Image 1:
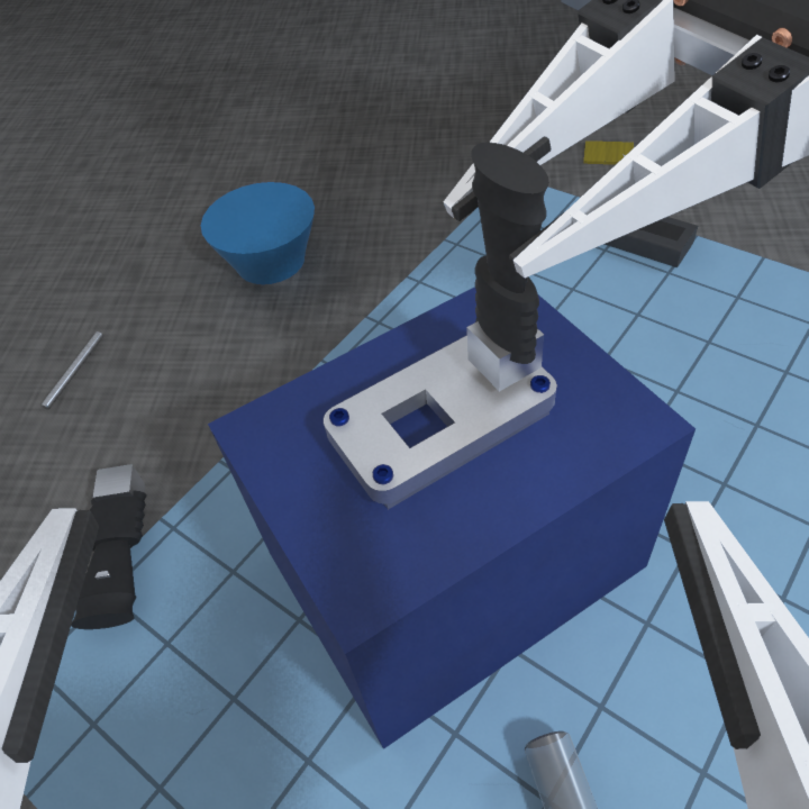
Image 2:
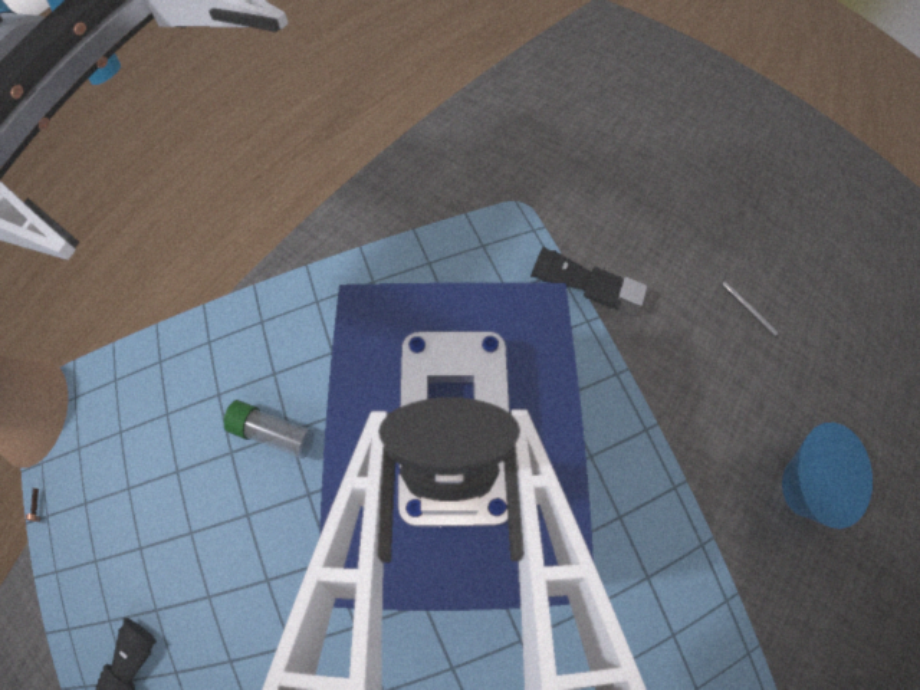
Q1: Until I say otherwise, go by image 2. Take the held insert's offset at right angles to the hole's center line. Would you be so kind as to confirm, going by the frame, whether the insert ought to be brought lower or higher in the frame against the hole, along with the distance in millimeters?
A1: Higher, 33.6 mm
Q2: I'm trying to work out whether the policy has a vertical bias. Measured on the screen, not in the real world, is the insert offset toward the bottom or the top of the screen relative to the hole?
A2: Bottom
